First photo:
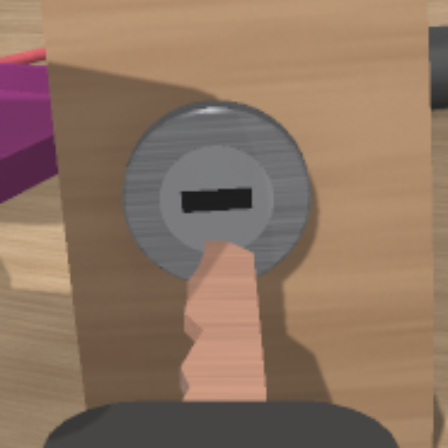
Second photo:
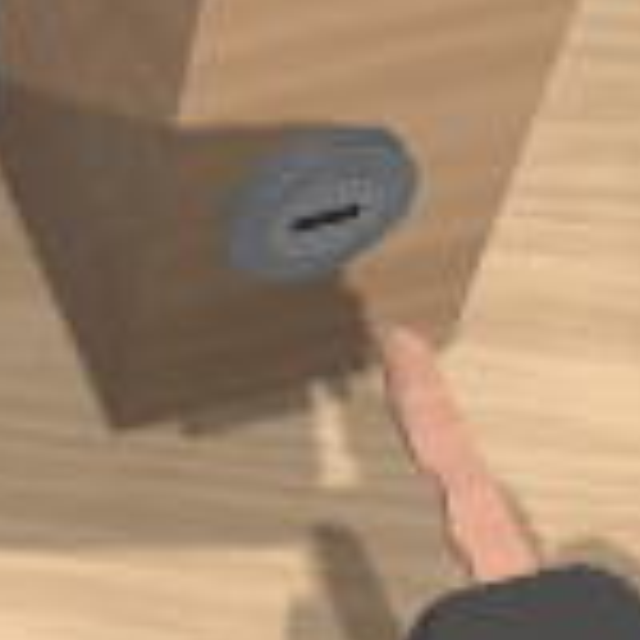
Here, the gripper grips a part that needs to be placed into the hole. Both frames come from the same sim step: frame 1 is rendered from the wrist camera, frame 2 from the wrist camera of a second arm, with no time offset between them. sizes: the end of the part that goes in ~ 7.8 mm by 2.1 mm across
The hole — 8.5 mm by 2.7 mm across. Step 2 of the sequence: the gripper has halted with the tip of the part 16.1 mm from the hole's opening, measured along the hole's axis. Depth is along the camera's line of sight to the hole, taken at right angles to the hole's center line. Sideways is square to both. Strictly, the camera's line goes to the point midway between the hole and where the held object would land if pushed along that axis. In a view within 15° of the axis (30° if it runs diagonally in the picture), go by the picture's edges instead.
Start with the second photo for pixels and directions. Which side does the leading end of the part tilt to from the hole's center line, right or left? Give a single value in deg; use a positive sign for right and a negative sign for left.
+1

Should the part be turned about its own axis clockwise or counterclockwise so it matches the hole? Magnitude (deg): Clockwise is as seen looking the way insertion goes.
Counterclockwise, 4°

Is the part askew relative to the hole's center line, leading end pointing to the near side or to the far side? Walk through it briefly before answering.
If it were straight, the part would be seen about 61° from end-on
It's seen about 63° from end-on
Its back end leans 63 - 61 = 2° to the far side, so its leading end points to the near side
Final answer: Near side

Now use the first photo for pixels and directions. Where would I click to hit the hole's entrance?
(216, 200)

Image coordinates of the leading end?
(215, 250)

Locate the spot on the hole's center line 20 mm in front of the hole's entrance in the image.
(218, 263)

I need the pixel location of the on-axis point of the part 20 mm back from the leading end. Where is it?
(217, 339)

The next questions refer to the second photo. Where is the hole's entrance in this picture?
(325, 218)

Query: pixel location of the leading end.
(380, 329)

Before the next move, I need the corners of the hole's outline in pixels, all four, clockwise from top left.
(293, 219), (362, 203), (357, 218), (289, 234)

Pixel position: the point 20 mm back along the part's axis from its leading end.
(451, 479)

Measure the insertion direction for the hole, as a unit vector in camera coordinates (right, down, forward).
[-0.30, -0.82, 0.49]

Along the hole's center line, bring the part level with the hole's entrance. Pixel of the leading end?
(324, 219)

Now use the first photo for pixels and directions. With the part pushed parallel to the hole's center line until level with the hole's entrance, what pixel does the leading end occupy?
(215, 200)

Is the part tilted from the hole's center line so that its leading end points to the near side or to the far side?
Near side

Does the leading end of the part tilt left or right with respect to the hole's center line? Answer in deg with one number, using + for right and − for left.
0
